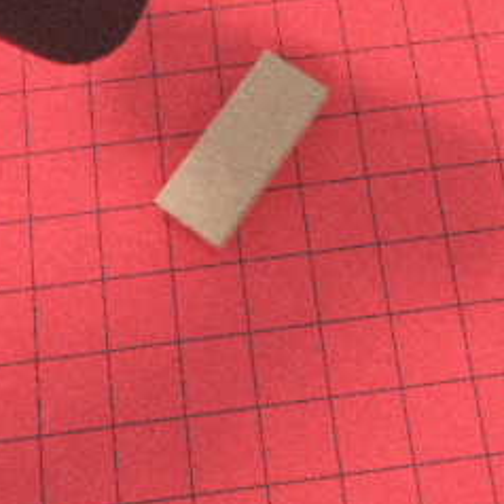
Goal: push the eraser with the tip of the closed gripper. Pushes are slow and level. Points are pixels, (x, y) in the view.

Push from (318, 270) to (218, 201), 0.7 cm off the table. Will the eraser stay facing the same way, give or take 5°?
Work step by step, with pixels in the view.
In the view, it goes mostly left.
The center of mass is at (243, 149).
The push's line passes below the center of mass.
Pushing left, below the center of mass, turns it clockwise.
Answer: No.
